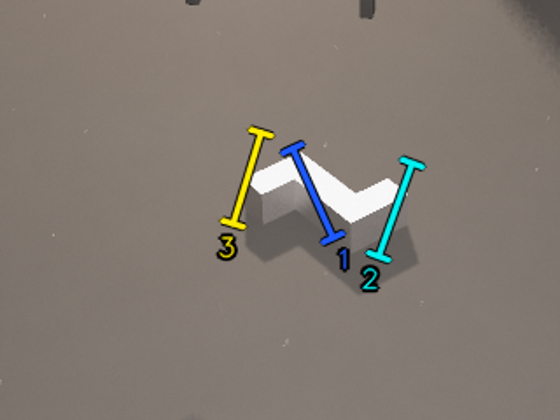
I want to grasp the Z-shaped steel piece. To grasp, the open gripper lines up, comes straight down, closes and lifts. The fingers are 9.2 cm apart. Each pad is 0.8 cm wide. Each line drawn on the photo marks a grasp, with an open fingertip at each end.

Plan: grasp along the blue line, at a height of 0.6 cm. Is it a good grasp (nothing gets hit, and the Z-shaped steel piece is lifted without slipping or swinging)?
No.
